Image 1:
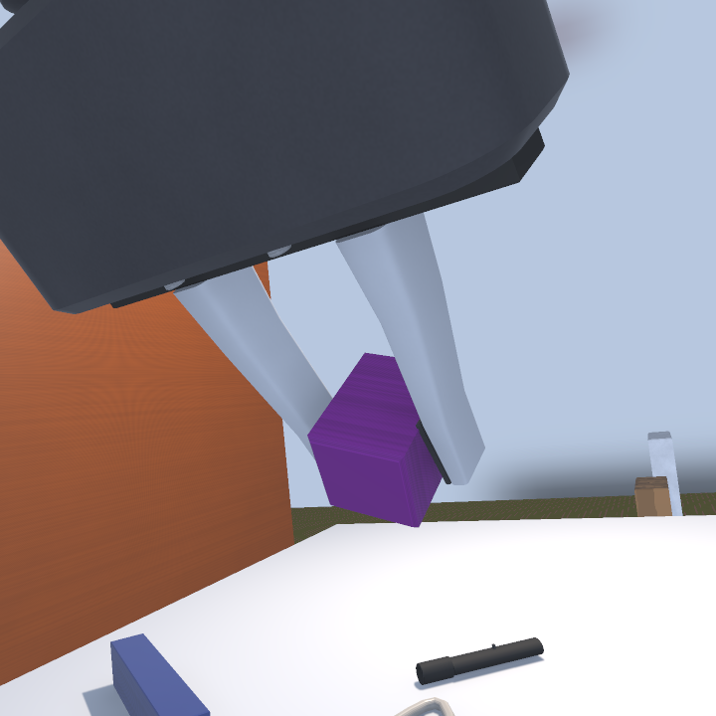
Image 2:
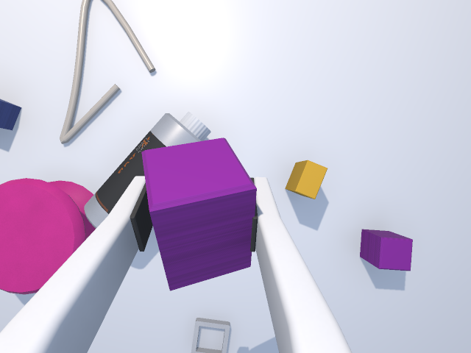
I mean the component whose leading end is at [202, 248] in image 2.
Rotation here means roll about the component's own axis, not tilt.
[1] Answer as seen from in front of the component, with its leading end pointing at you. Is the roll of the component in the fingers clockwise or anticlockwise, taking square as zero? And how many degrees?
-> clockwise, 19 degrees
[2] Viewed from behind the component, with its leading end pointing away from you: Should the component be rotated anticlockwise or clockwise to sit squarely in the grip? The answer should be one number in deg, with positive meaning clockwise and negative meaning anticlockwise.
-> 19
